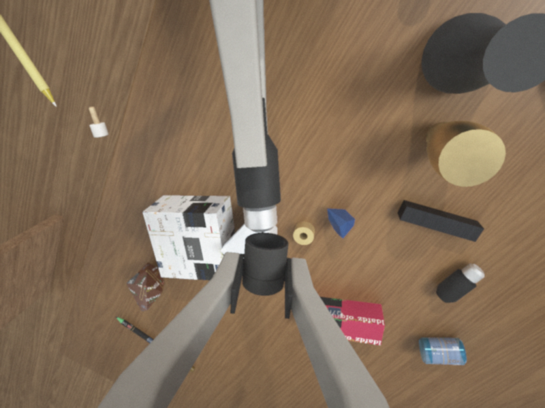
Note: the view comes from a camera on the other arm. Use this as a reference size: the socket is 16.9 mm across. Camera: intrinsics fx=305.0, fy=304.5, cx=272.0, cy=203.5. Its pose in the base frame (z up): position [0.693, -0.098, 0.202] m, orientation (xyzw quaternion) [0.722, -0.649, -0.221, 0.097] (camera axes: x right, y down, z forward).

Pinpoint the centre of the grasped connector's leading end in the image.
x=261, y=227
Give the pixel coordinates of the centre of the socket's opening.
x=266, y=240
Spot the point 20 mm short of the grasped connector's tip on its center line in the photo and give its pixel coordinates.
x=258, y=189
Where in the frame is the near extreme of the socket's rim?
x=266, y=248
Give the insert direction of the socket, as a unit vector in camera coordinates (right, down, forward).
[-0.09, 0.95, 0.29]
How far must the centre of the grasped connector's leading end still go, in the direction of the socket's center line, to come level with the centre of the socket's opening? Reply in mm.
1.8 mm
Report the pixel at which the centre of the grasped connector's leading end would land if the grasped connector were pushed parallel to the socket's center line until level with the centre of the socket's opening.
x=261, y=231
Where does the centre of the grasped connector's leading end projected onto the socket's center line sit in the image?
x=267, y=237
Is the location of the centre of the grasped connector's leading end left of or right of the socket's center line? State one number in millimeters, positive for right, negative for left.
-3.2
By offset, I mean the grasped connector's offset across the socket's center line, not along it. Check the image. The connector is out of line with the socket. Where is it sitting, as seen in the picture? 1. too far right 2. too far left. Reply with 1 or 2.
2
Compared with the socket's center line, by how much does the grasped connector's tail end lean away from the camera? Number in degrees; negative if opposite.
0
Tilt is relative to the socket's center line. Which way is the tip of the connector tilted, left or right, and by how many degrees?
Right, 9 degrees
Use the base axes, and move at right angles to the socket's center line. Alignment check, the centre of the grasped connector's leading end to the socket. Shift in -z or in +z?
+z
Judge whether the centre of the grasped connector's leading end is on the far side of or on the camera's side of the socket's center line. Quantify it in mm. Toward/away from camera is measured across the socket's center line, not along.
11.1 mm to the far side
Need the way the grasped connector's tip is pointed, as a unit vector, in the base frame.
[-0.98, -0.16, 0.13]
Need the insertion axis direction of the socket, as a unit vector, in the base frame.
[-0.99, 0.00, 0.16]
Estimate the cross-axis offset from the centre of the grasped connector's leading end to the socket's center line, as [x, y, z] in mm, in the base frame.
[1.7, -5.1, 10.2]
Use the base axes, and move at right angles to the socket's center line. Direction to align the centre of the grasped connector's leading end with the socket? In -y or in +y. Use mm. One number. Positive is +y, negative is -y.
-5.1
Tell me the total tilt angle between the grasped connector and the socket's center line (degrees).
9
